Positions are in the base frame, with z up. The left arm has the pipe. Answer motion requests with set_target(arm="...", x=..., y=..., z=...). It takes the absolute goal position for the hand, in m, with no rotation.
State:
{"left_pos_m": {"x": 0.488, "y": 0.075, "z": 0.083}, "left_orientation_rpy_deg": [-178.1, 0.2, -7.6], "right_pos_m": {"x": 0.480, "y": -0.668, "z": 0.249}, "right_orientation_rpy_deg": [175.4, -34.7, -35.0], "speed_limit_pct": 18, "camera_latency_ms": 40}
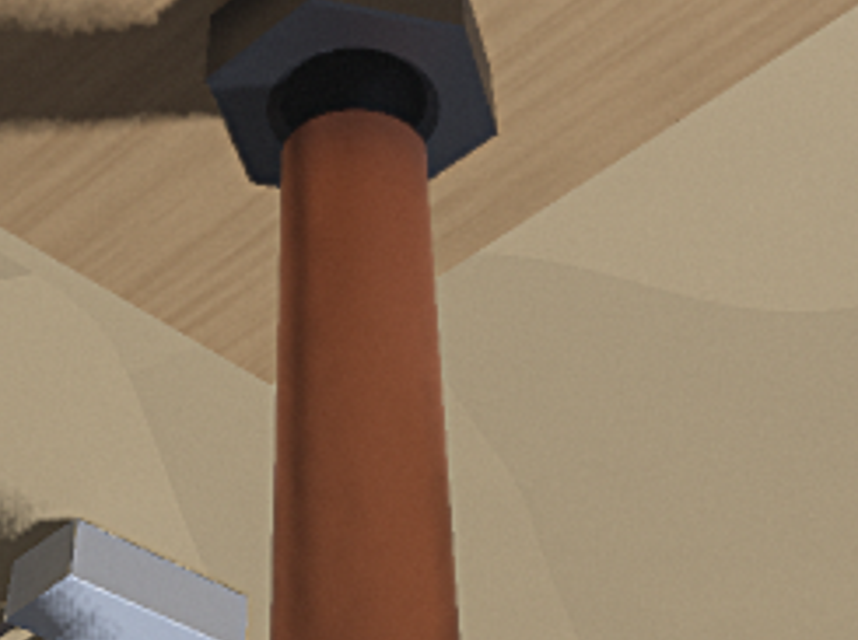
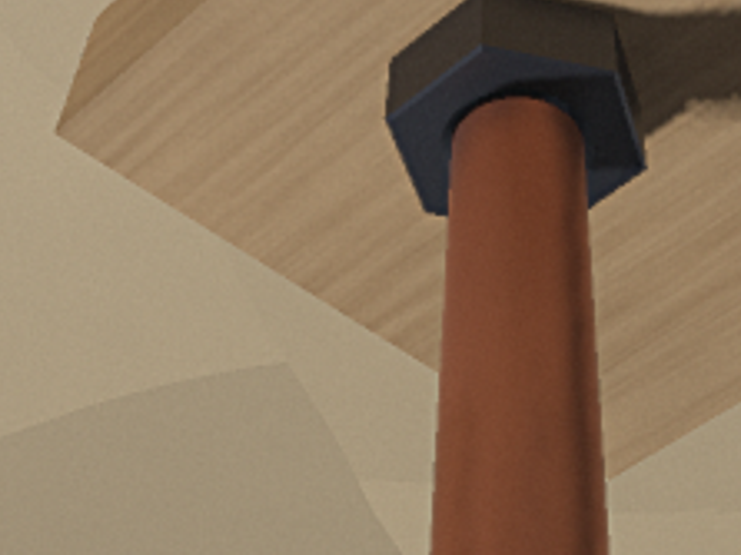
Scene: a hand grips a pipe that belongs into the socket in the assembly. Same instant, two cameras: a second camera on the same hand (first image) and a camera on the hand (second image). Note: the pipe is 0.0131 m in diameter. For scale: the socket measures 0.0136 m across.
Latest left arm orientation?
[-178.1, 0.2, -7.6]
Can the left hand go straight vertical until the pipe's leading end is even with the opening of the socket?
set_target(arm="left", x=0.488, y=0.075, z=0.080)
